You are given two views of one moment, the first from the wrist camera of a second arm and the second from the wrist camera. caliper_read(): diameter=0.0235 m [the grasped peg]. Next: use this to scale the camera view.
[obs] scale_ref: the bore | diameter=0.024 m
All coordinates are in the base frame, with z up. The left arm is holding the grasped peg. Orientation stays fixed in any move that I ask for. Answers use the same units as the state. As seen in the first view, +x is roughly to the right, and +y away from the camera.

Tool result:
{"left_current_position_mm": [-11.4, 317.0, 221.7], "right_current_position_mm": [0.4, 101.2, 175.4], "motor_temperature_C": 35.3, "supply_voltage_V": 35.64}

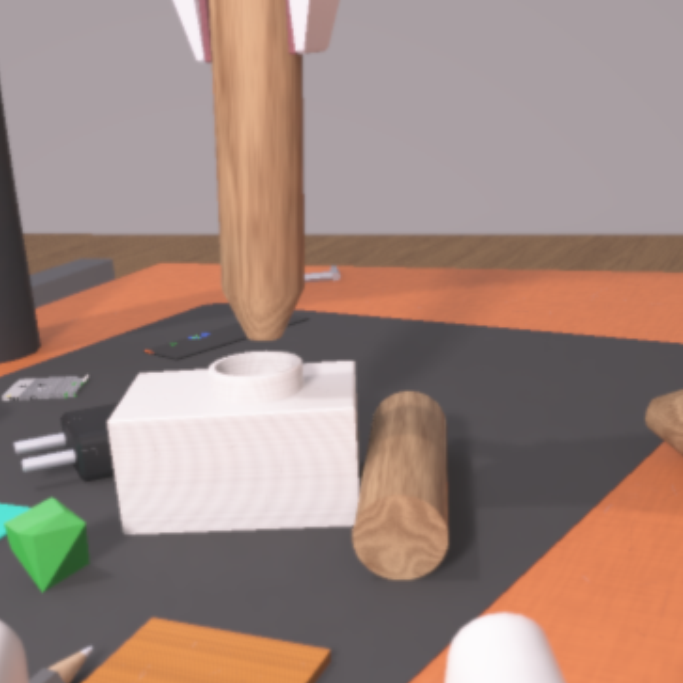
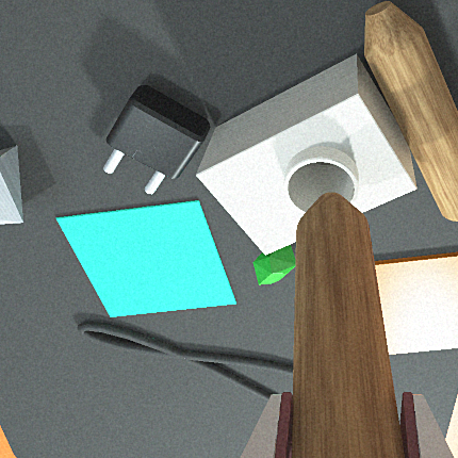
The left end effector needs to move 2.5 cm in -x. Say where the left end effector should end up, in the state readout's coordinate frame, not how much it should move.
[-36.4, 317.0, 221.7]
